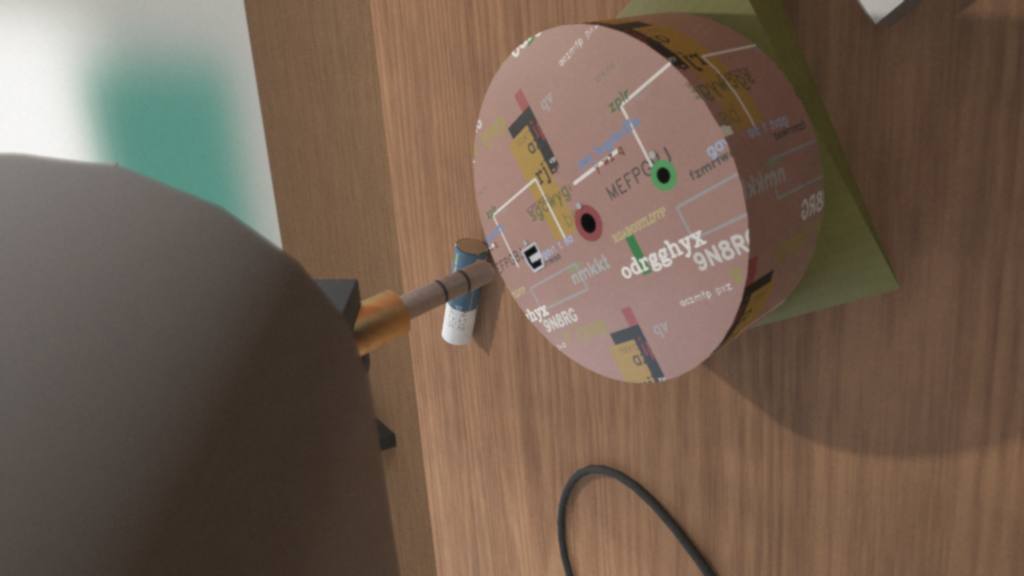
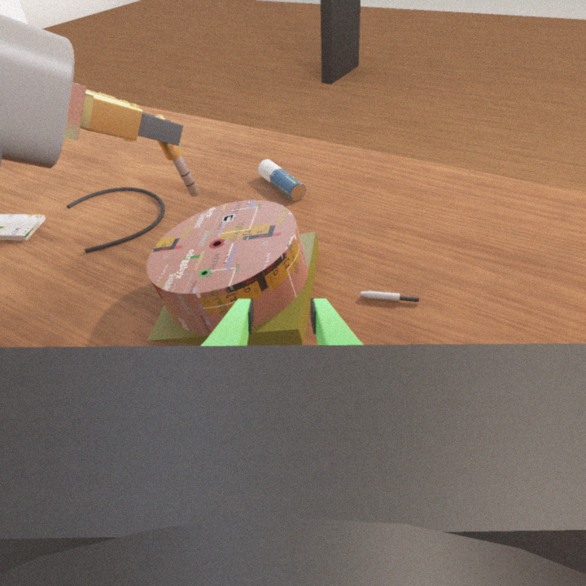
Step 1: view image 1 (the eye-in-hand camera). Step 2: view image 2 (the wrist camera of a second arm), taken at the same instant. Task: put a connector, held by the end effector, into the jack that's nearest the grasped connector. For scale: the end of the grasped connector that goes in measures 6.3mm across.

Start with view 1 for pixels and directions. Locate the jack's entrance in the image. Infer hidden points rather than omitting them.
(588, 223)
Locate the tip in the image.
(488, 269)
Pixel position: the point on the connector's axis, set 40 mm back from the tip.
(359, 329)
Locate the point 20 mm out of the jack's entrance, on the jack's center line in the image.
(540, 242)
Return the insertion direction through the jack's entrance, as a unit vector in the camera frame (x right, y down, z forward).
[0.76, -0.34, 0.55]
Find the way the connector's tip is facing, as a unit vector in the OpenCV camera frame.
[0.71, -0.36, 0.61]
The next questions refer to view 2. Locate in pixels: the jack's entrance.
(217, 243)
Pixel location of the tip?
(195, 195)
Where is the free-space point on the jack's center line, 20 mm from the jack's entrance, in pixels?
(207, 220)
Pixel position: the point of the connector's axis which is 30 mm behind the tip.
(175, 155)
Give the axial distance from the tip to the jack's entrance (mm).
39 mm
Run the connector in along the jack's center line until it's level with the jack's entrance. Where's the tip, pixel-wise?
(215, 242)
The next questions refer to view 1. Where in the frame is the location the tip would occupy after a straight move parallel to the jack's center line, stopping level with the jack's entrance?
(587, 228)
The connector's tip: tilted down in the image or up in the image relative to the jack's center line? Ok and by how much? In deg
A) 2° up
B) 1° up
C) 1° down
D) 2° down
A
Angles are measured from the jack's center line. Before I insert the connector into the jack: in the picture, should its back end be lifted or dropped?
Lifted
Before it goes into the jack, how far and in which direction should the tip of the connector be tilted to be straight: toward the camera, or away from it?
5° toward the camera
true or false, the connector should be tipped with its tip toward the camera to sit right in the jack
true
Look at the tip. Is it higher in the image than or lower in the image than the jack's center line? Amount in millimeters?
Lower, 1 mm
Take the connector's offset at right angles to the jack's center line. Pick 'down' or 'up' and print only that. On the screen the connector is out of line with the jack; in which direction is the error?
down
